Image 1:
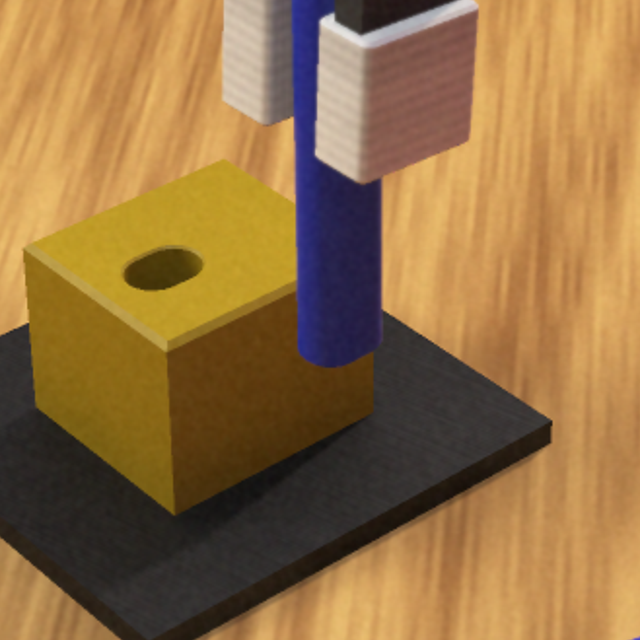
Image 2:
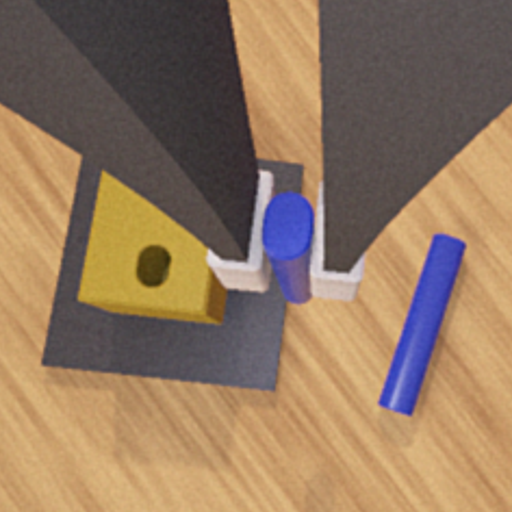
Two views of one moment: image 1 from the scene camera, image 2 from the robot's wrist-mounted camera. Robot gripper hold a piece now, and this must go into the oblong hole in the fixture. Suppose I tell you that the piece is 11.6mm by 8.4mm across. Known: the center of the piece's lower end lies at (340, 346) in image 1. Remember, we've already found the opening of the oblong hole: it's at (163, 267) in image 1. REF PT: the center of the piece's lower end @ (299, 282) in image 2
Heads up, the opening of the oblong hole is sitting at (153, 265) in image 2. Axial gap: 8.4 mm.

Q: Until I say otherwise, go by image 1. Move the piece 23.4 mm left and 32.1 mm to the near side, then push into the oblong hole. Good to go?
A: Not yet. That move goes the wrong way. Move the piece 23.4 mm left and 32.1 mm to the far side. Then push it straight in.
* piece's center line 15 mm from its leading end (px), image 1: (339, 249)
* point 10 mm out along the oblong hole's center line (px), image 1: (160, 207)
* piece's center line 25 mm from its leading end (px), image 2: (295, 263)
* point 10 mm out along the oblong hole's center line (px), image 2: (142, 258)
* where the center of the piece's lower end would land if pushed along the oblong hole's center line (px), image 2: (300, 287)
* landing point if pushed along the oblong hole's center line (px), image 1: (340, 398)
